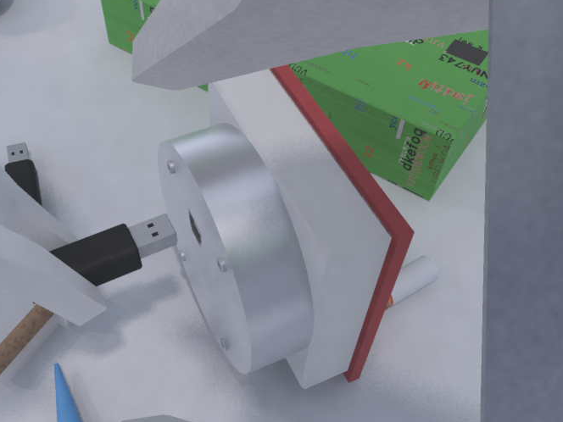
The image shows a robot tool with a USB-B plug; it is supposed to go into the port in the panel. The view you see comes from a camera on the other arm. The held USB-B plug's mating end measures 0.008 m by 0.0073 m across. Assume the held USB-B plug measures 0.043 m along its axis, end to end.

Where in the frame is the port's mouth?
[195, 229]

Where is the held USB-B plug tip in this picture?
[172, 230]

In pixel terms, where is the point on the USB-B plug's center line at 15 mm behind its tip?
[124, 249]

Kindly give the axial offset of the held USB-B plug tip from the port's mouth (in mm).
6.5

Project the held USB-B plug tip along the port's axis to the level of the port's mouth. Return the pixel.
[193, 223]

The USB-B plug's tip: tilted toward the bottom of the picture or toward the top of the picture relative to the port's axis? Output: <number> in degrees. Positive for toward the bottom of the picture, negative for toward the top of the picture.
-2

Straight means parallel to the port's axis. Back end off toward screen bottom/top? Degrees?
Toward screen bottom, 2°

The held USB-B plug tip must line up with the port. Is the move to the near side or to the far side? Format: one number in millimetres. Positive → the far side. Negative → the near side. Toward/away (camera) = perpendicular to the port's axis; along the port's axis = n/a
0.3

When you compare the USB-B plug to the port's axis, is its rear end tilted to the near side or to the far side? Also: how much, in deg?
0°

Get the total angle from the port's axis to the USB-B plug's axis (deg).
2
